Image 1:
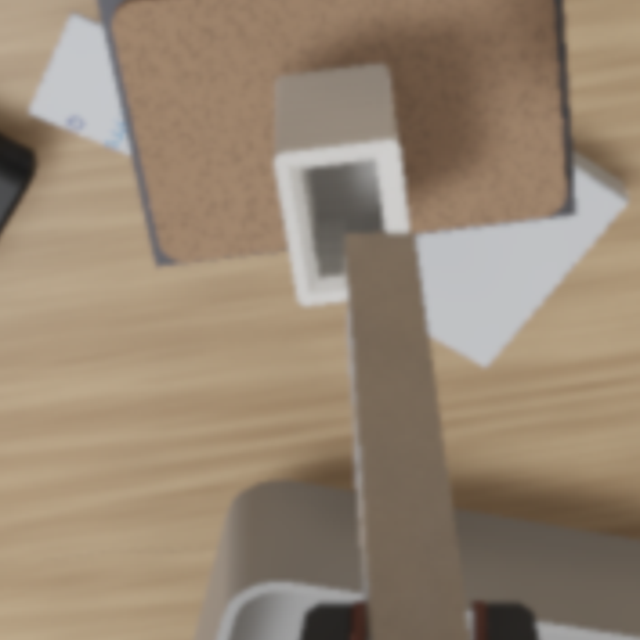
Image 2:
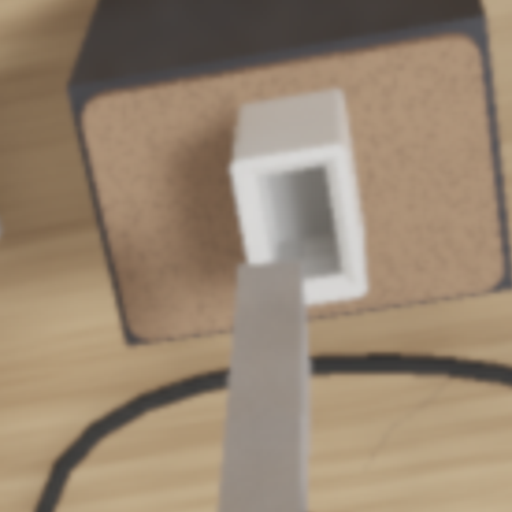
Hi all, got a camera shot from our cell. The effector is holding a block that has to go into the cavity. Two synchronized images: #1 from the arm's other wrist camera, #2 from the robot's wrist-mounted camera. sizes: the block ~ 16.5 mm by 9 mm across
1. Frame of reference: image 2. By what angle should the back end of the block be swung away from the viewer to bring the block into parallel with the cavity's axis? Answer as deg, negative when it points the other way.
0
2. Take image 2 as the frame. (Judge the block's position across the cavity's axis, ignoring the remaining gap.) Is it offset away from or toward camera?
Away
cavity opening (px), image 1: (347, 225)
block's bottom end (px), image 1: (381, 287)
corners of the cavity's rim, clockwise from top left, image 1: (300, 172), (376, 163), (391, 275), (318, 284)
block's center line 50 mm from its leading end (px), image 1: (404, 526)
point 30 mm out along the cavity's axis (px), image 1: (354, 338)
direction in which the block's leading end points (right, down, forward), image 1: [-0.07, -0.58, 0.81]
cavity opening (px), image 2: (300, 229)
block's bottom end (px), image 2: (274, 315)
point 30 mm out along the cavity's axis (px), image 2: (299, 313)
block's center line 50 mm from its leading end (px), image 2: (266, 493)
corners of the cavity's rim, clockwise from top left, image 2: (255, 179), (326, 168), (343, 279), (275, 289)
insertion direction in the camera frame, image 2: [0.06, -0.52, 0.85]
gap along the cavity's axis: 23.1 mm
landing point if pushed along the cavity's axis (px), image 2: (277, 251)
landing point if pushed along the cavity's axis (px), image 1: (372, 203)
